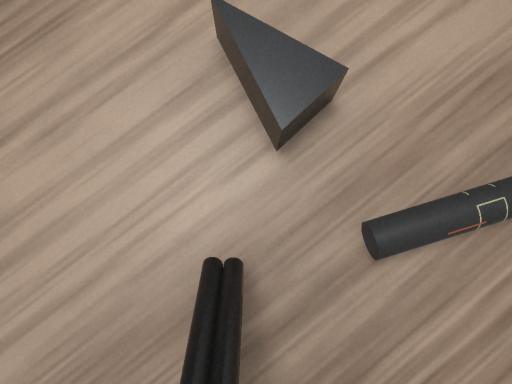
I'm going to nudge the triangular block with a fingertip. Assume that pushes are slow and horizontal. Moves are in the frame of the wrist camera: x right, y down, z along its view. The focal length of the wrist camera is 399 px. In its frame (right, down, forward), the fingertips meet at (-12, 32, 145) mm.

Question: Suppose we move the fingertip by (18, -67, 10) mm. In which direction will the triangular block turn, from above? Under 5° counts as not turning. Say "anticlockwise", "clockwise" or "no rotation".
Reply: anticlockwise

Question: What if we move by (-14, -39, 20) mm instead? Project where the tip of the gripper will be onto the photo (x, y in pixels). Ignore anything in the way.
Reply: (194, 175)
